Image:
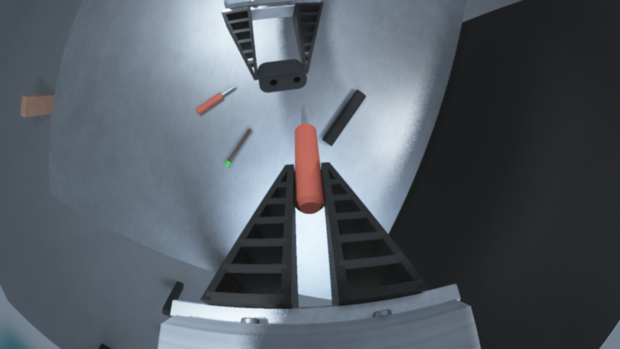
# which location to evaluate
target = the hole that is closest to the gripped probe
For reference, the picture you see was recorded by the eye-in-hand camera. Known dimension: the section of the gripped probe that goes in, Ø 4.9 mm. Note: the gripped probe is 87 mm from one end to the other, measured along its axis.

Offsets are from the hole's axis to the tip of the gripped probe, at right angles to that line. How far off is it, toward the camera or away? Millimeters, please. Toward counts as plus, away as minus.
+2 mm
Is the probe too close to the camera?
Yes.
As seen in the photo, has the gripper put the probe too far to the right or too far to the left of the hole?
It has put it too far to the left.
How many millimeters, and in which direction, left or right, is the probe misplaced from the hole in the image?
1 mm, left
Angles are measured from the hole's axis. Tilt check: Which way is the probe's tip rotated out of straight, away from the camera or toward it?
The tip is rotated 9.2° away from the camera.
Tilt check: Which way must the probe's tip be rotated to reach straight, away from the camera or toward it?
The tip must be rotated 9.2° toward the camera.
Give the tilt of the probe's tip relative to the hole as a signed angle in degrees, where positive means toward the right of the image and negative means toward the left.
+7.4°
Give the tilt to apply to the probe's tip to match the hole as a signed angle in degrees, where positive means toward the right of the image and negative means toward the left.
-7.4°
